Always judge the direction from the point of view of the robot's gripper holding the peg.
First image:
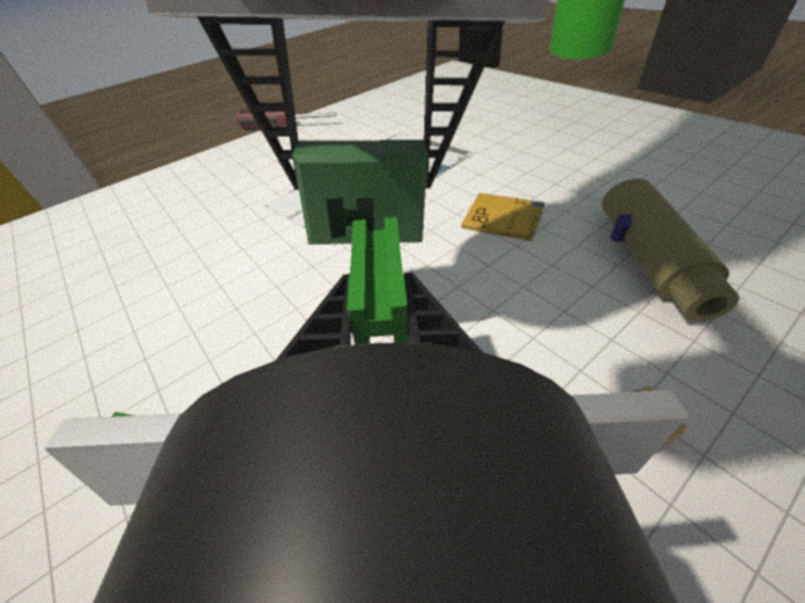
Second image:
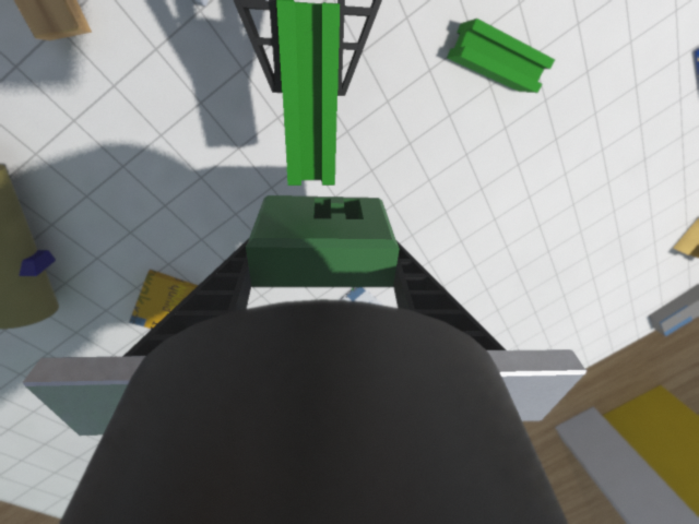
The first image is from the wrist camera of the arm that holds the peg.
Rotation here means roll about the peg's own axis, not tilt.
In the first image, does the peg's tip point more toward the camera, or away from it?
away
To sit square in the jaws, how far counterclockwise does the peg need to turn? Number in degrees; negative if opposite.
-4
